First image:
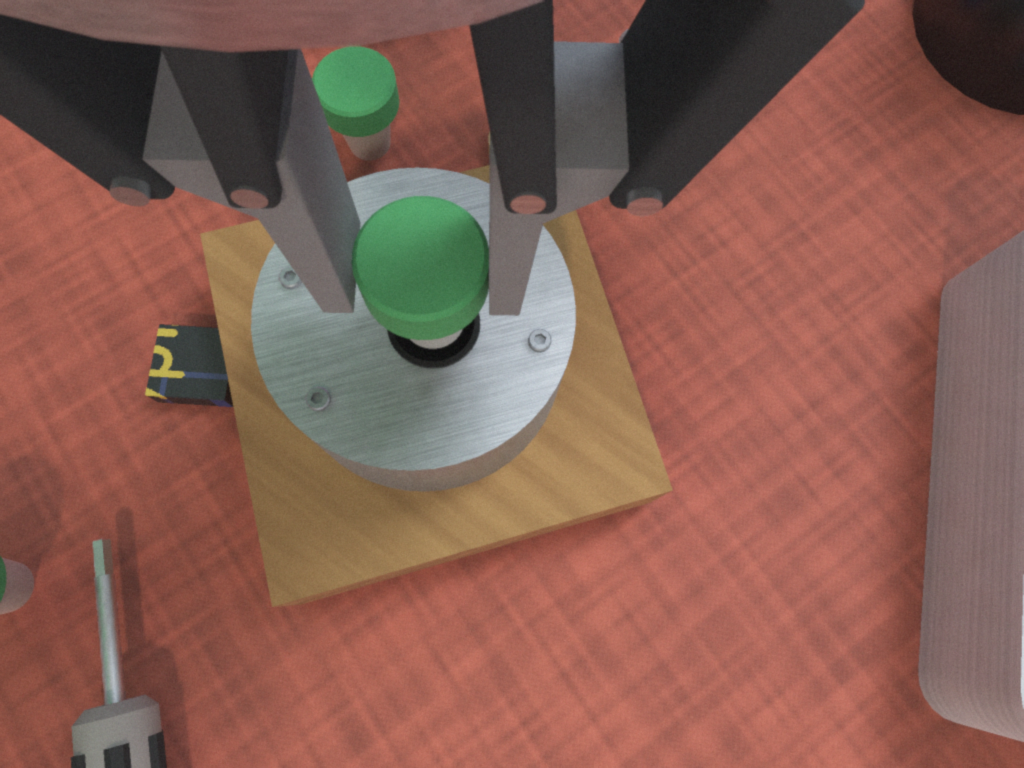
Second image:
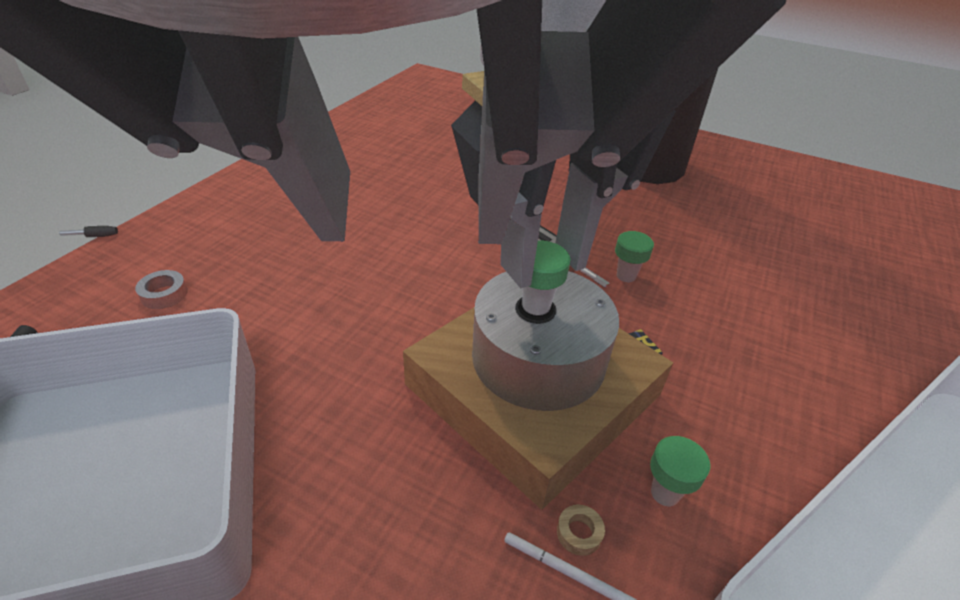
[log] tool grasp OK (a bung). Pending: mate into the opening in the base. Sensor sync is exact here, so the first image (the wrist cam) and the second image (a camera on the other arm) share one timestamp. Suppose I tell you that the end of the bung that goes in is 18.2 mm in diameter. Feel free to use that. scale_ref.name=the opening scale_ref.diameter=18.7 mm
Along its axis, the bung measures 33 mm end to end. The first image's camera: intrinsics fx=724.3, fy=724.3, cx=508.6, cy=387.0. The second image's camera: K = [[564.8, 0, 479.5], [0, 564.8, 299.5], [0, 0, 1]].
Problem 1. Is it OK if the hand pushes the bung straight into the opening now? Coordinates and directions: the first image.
Yes. It's lined up and straight, so push it straight in.
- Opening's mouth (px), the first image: [433, 322]
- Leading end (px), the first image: [433, 318]
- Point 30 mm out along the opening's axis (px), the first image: [422, 266]
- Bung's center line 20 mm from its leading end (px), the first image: [426, 282]
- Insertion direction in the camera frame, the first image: [-0.03, 0.27, 0.96]
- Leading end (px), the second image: [536, 305]
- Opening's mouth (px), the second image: [535, 308]
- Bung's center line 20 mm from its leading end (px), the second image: [540, 275]
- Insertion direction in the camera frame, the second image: [-0.05, 0.75, 0.66]
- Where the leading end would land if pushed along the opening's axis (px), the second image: [535, 308]
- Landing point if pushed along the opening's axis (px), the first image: [433, 321]
